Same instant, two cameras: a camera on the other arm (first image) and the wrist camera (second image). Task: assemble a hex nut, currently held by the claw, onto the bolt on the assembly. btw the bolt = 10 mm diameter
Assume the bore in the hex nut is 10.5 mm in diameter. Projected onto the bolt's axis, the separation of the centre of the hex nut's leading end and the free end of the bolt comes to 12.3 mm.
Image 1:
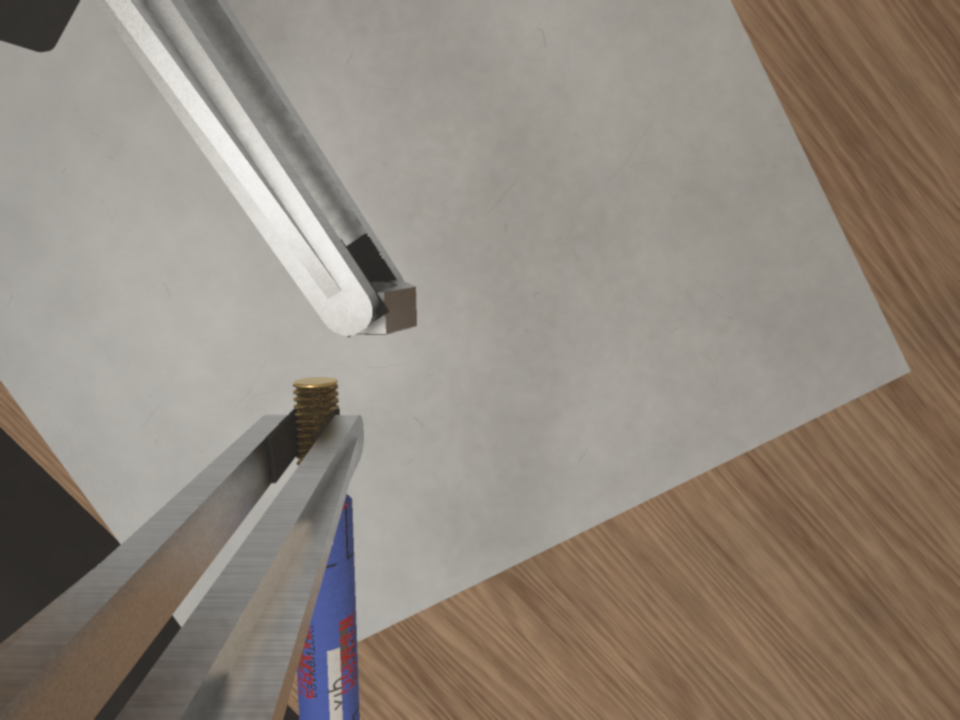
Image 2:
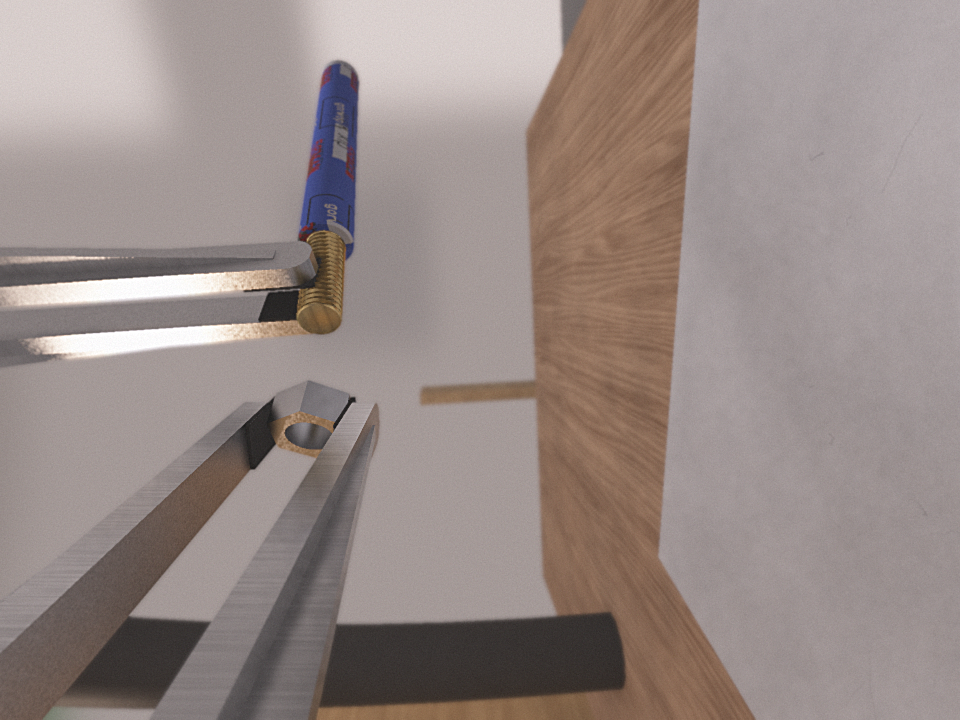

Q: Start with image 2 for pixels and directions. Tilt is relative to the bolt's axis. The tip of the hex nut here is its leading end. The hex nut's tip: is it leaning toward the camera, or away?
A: toward

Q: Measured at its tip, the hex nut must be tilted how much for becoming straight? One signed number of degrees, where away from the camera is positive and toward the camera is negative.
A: +3°

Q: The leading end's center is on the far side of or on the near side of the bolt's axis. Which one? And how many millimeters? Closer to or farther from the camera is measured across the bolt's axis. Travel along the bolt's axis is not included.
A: far side, 14.3 mm

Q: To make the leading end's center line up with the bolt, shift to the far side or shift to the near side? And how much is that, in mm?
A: near side, 14.3 mm

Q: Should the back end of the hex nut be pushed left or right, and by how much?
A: Right, 8°

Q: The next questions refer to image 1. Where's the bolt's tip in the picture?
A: (315, 380)

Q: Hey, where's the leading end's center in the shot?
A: (373, 326)

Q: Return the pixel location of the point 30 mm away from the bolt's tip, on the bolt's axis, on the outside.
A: (309, 241)

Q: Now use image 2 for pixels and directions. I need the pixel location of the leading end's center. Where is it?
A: (317, 404)

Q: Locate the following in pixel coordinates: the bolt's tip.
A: (319, 320)

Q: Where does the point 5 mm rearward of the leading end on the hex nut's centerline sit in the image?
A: (313, 423)

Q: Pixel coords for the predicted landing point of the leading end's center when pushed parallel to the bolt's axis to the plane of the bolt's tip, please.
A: (320, 364)

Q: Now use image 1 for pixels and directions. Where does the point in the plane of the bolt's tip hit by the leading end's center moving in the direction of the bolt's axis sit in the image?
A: (375, 383)

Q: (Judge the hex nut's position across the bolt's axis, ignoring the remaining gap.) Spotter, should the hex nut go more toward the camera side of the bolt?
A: No

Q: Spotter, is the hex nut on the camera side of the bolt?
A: Yes
